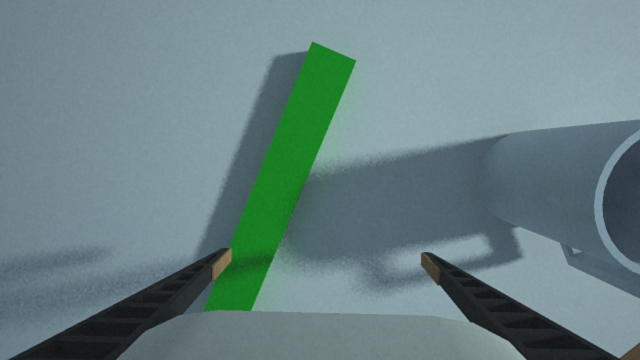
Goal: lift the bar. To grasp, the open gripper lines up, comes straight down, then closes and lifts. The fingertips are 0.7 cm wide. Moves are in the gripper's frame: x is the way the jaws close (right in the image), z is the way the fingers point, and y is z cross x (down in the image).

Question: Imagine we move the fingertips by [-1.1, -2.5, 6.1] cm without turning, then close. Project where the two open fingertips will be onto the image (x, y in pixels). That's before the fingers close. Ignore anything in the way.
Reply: [242, 194] and [381, 197]

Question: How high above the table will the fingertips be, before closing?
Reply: 1.0 cm

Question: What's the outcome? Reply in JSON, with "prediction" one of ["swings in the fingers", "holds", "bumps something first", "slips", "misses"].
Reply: {"prediction": "holds"}

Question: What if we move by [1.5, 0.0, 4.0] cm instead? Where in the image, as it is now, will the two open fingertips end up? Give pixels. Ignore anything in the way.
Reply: [271, 234] and [424, 237]

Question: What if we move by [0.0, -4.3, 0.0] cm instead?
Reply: [230, 177] and [424, 180]

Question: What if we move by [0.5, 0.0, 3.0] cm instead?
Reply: [254, 238] and [414, 241]

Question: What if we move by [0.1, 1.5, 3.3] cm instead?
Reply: [249, 259] and [406, 262]

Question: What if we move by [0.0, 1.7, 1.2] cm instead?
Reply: [238, 274] and [413, 278]

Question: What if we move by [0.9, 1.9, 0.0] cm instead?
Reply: [247, 287] and [435, 291]

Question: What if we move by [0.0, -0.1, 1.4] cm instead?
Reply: [239, 245] and [413, 248]
